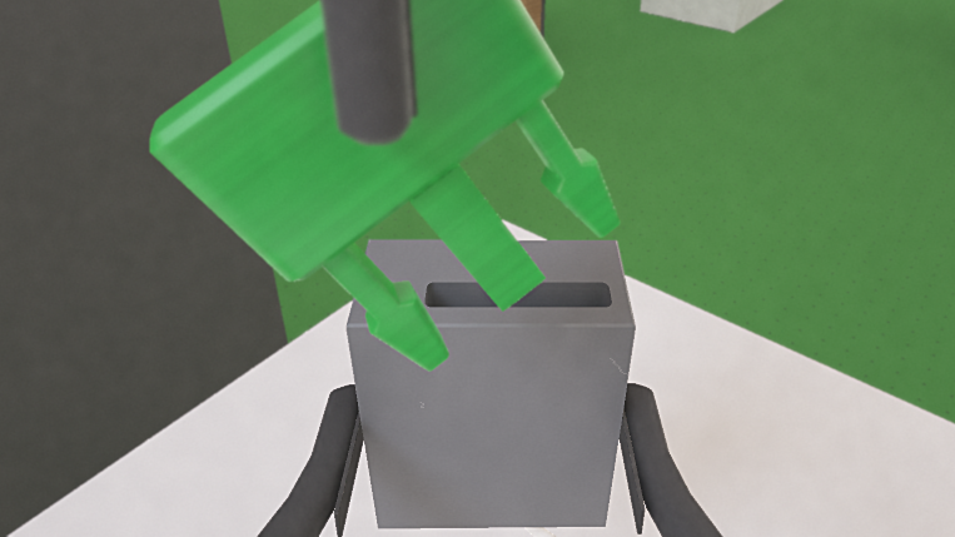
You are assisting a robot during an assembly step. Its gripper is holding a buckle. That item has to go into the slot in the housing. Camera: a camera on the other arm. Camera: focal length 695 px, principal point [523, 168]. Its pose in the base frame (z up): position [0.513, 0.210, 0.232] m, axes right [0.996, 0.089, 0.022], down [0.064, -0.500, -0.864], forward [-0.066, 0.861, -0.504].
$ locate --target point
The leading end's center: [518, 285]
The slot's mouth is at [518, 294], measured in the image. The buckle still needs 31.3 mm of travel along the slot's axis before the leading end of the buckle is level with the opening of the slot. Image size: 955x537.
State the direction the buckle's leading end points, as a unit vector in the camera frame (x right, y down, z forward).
[0.50, 0.71, 0.50]
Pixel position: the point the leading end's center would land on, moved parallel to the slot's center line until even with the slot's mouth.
[514, 438]
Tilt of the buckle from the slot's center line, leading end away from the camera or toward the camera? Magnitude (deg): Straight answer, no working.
Away, 3 degrees
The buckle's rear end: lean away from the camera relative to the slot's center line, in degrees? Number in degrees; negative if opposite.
-3
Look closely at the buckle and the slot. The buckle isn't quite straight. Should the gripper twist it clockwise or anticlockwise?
clockwise
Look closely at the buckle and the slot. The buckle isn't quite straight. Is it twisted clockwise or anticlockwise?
anticlockwise
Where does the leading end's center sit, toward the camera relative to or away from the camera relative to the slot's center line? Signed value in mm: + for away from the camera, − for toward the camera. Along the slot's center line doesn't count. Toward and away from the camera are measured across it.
-32.1
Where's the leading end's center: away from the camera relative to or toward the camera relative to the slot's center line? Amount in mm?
Toward, 32.1 mm
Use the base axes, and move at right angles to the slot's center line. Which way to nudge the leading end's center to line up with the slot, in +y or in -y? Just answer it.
+y
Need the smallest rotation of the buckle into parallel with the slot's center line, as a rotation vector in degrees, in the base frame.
[-5, 31, 1]
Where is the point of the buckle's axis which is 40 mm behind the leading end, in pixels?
[320, 39]
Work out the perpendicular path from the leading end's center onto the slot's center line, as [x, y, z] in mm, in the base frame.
[-2.5, 32.0, 1.3]
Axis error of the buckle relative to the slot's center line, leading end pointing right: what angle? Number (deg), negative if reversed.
+31
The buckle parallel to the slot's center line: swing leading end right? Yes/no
No
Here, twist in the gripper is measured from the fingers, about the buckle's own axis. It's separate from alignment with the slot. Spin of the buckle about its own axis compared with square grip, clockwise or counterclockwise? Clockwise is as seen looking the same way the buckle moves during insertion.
Counterclockwise
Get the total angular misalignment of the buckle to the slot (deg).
31 degrees
